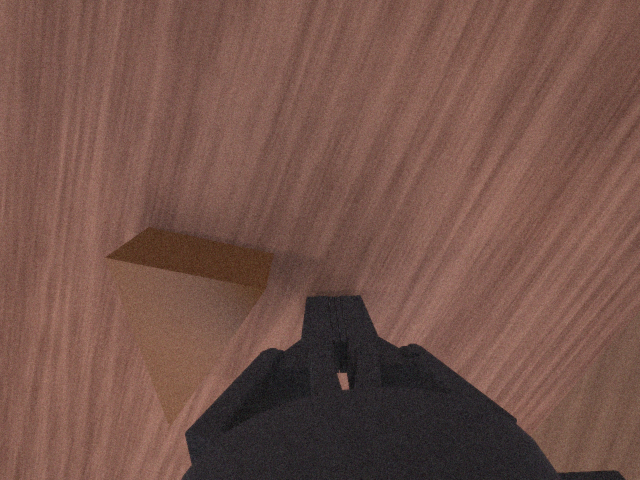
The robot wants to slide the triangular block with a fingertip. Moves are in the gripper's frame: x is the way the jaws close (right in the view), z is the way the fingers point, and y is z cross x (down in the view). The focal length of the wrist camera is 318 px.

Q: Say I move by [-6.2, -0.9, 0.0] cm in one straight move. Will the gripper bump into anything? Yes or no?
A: Yes
